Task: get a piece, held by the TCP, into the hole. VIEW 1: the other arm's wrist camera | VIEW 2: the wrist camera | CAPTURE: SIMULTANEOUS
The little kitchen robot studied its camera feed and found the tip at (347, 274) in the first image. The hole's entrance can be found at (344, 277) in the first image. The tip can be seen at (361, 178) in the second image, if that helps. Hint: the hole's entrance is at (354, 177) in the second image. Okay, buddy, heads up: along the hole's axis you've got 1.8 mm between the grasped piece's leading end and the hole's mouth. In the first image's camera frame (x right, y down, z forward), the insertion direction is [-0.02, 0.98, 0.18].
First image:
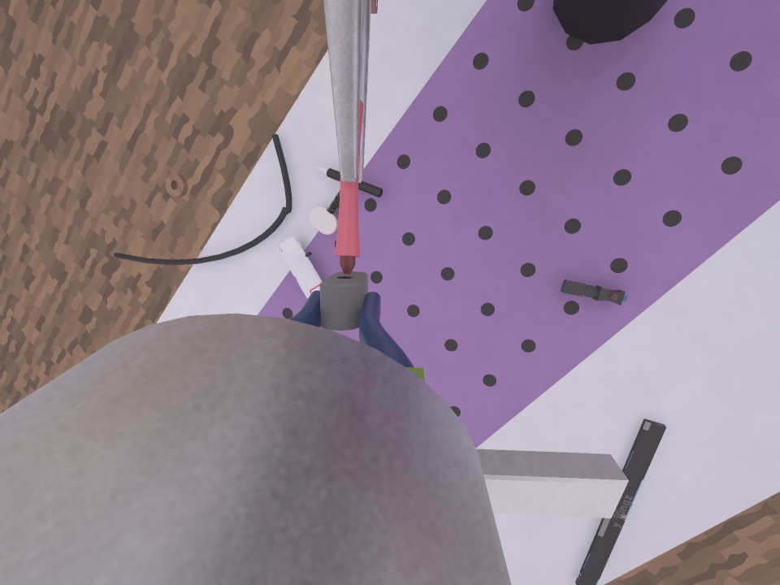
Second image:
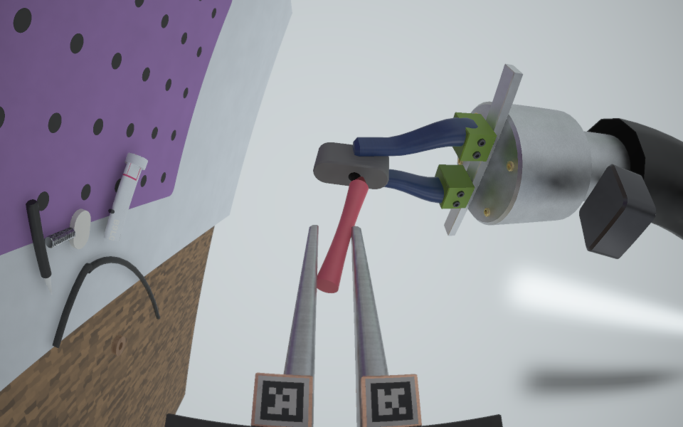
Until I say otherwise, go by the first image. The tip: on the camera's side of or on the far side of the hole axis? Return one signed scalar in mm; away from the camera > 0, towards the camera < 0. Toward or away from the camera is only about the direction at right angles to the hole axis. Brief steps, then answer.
The first image: tip at (347, 274), hole at (344, 277)
The second image: tip at (361, 178), hole at (354, 177)
Let g be the gap along the axis, d the offset away from the first image's camera, and s the offset to the right in the first image
s ≈ 0.9 mm
In the first image it looks 1.3 mm out along the axis: 0.99 g + 0.14 d = 1.3
In the second image it looks 3.5 mm across the axis (right is positive): -0.99 d - 0.17 s = 3.5
Solving: g = 1.8 mm, d = -3.7 mm
Final answer: -3.7

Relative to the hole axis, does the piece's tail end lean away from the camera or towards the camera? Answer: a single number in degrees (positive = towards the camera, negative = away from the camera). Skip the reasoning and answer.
-8

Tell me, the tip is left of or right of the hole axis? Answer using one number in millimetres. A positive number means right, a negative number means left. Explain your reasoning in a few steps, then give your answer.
Tip at (347, 274), hole at (344, 277)
Gap along the axis ≈ 1.8 mm
Pushed straight in, it lands at (347, 278)
Its miss has a component of 2.3 px right
Scale that way ≈ 2.65 px/mm
Offset = 2.3 / 2.65 = 0.9 mm
Final answer: 0.9

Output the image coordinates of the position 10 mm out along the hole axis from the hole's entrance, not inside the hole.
(344, 251)

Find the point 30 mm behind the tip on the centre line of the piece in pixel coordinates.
(349, 192)

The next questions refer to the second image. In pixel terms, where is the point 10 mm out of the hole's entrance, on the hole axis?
(352, 191)

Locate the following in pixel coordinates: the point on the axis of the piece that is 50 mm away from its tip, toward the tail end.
(334, 261)

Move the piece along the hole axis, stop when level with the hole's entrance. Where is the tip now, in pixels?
(361, 175)

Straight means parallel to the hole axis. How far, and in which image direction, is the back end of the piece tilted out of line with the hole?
8° to the left
